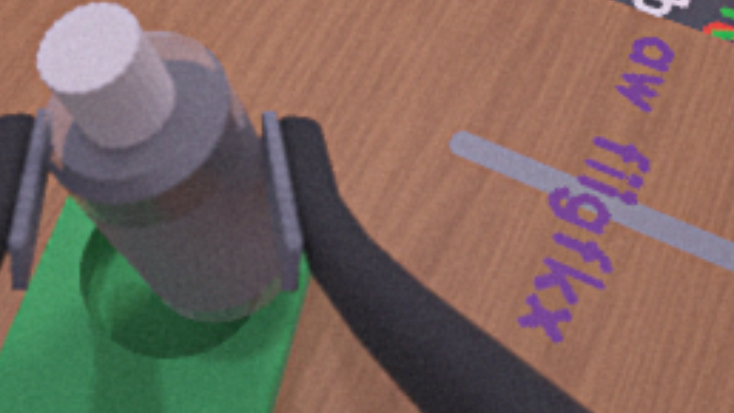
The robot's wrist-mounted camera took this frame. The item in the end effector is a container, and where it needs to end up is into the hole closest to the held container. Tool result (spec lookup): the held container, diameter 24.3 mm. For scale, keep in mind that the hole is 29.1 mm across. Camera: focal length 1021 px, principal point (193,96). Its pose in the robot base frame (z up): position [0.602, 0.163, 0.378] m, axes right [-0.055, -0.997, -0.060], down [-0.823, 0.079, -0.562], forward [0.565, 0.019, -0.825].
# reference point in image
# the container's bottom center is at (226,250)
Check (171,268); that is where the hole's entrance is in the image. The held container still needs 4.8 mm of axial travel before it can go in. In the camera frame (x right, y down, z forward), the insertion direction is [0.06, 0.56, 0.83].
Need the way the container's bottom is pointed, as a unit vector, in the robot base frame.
[-0.01, -0.25, -0.97]

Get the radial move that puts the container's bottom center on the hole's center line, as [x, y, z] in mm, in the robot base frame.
[0.0, 8.7, 0.0]

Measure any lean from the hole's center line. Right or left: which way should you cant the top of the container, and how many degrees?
Right, 14 degrees

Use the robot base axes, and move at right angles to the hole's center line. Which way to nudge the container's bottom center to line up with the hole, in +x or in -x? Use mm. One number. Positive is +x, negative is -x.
0.0

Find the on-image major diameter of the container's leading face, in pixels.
134 px

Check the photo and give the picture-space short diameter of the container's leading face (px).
117 px

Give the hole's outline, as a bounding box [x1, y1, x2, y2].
[79, 186, 264, 358]

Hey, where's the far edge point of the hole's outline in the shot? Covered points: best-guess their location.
(162,187)

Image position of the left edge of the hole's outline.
(79,280)

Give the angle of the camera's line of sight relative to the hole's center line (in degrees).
25°

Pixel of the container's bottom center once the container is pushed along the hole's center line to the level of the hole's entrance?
(227,264)

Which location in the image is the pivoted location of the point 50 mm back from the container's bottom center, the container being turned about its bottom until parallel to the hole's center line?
(211,52)
